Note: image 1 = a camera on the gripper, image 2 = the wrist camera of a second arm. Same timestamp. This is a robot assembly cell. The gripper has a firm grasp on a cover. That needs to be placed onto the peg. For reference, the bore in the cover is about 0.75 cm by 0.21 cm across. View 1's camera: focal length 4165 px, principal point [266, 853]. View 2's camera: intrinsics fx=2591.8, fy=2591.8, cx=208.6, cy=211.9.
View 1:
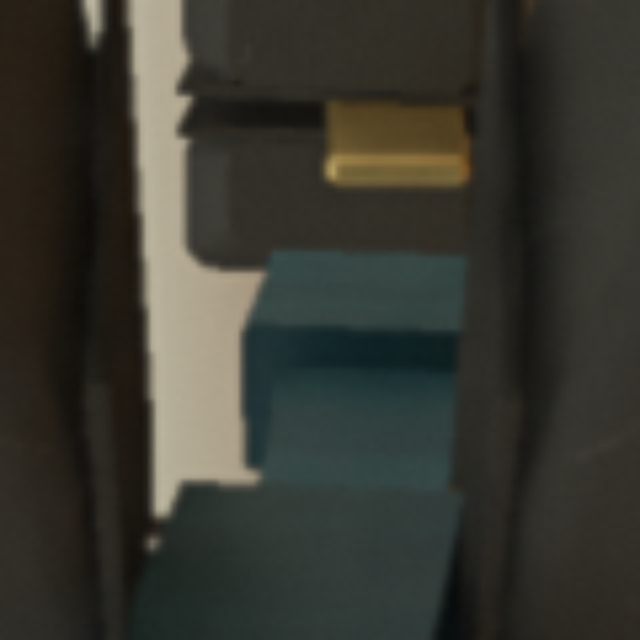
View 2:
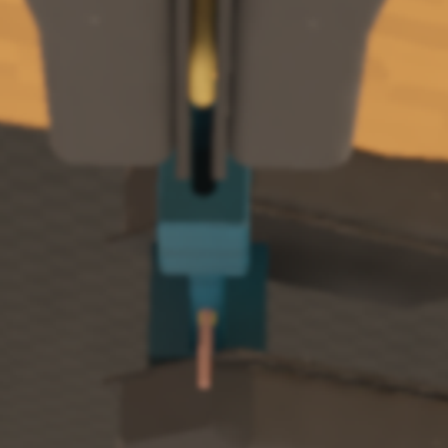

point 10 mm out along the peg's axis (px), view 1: [401, 240]
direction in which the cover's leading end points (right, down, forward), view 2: [-0.01, -0.37, -0.93]
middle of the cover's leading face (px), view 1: [406, 324]
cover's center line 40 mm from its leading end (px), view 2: [209, 327]
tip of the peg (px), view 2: [203, 55]
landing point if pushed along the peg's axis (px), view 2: [206, 55]
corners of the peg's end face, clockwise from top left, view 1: [327, 156], [468, 157], [467, 187], [327, 186]
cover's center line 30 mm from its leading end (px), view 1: [329, 587]
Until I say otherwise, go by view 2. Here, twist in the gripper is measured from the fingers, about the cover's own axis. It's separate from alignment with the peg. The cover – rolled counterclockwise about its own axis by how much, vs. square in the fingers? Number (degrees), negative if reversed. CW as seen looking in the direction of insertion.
+1
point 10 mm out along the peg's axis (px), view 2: [202, 101]
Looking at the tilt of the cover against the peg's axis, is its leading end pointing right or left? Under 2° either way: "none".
none
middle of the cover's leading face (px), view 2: [204, 150]
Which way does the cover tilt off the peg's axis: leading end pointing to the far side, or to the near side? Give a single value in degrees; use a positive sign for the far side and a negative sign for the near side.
+7
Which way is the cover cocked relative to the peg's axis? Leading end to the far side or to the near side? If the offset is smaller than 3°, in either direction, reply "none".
far side
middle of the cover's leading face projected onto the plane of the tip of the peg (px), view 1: [398, 167]
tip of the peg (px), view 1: [398, 172]
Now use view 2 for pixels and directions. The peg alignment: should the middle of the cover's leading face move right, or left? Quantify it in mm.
0 mm
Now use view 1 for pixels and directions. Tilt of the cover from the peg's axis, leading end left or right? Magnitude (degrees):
right, 7°
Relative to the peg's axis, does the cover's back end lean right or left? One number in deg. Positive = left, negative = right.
+7
